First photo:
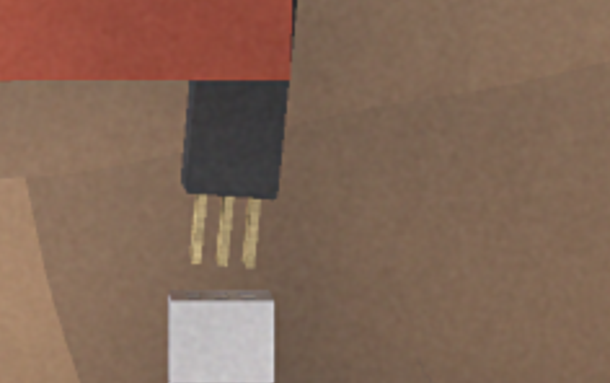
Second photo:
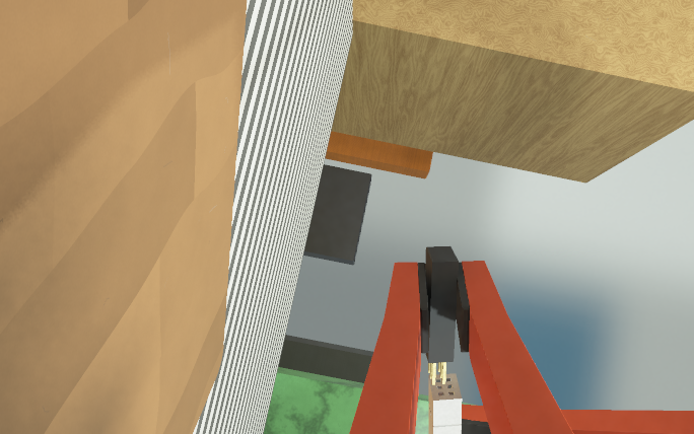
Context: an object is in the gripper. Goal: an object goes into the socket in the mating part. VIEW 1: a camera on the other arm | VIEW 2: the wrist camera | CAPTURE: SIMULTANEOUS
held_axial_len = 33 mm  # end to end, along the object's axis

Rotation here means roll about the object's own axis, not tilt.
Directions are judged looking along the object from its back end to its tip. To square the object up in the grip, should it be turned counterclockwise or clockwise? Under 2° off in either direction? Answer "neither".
Clockwise

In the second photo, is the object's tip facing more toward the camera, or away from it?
Away

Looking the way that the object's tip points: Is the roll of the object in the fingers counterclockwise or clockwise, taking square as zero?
Counterclockwise

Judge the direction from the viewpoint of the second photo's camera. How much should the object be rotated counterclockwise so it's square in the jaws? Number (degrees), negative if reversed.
-8

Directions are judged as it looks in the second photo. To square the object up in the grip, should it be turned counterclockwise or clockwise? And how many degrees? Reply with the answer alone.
8° clockwise
